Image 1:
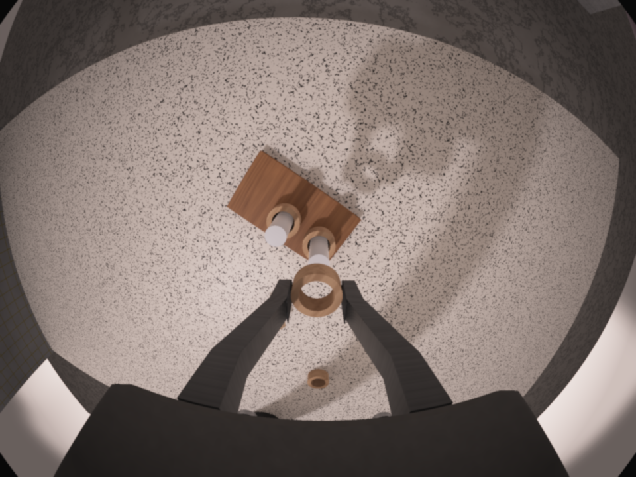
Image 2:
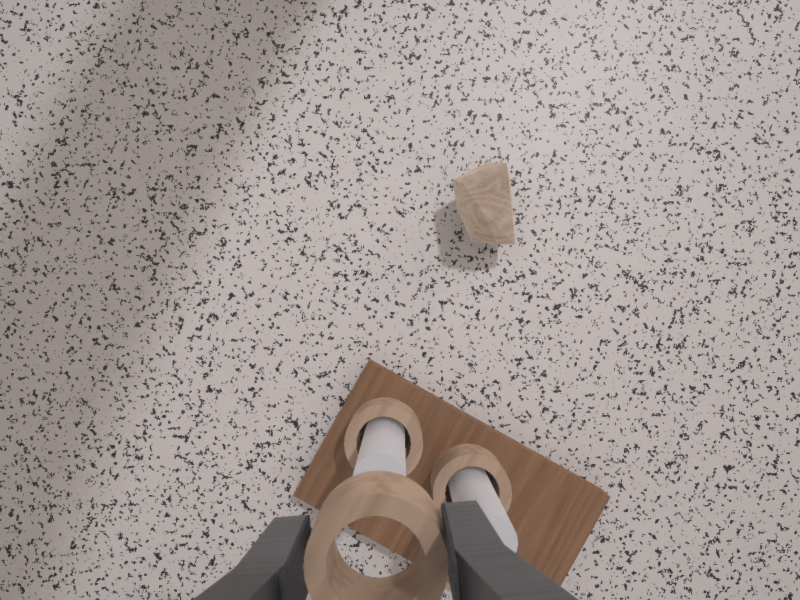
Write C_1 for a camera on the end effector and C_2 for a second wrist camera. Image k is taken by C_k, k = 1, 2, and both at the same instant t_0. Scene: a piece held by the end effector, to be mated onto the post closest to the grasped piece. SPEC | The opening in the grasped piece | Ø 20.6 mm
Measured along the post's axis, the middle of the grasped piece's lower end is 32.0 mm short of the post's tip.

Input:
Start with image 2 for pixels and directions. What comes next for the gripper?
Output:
It's lined up and straight, so slide it straight on.
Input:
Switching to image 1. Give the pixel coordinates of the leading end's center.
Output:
[316, 284]
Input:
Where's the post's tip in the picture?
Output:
[318, 264]
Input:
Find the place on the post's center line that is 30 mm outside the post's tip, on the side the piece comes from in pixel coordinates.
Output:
[318, 284]
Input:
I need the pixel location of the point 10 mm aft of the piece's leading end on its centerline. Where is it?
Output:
[316, 293]
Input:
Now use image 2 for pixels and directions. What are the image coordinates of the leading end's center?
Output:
[378, 533]
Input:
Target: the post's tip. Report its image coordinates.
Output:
[379, 480]
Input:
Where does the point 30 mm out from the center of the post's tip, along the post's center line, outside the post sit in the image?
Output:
[373, 525]
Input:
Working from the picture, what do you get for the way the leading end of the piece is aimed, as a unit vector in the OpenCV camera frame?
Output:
[0.00, 0.00, 1.00]
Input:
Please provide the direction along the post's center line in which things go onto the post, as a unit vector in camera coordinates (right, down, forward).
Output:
[0.00, 0.00, 1.00]
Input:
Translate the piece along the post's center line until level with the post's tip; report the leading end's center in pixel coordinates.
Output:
[383, 482]
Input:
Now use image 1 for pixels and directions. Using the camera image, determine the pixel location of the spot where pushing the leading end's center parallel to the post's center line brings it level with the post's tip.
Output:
[317, 263]
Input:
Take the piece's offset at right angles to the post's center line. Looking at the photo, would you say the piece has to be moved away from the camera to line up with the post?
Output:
Yes
